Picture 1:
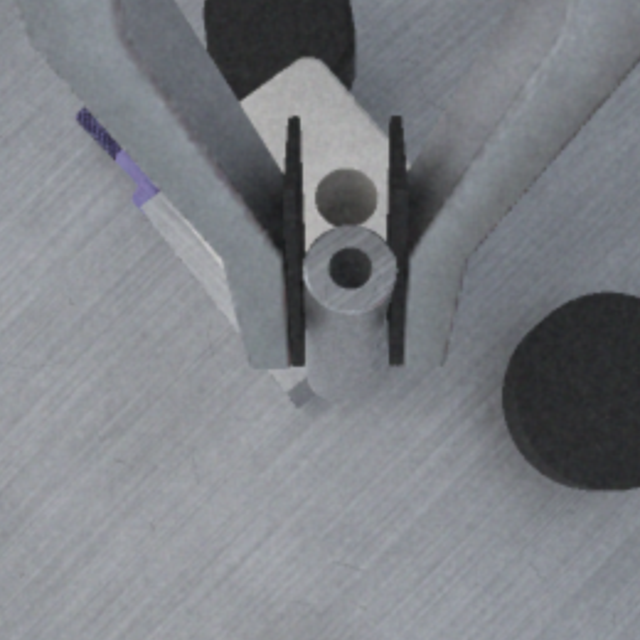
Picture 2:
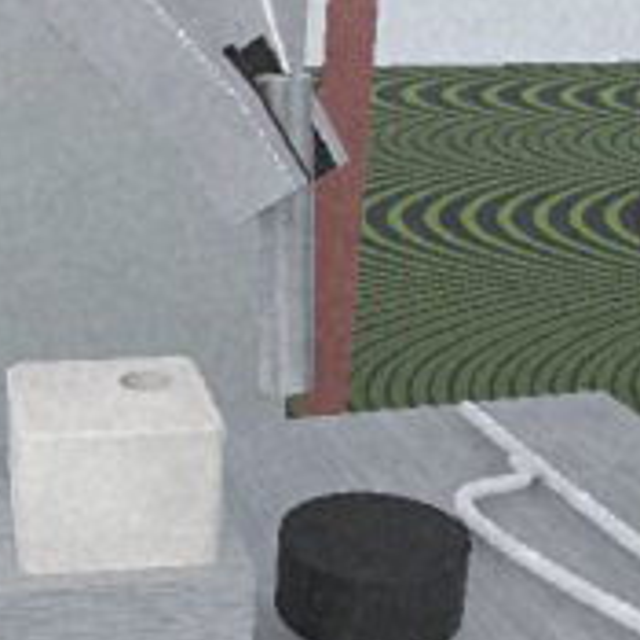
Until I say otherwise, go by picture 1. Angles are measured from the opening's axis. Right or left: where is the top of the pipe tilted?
right
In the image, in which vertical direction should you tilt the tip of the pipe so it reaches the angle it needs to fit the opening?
Up
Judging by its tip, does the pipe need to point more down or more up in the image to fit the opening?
up
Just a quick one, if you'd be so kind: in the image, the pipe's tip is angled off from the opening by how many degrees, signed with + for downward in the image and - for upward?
+5.2°
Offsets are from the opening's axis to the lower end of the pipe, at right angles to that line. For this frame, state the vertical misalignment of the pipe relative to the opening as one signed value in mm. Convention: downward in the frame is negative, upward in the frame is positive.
-34.0 mm
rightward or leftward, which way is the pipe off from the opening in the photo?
leftward
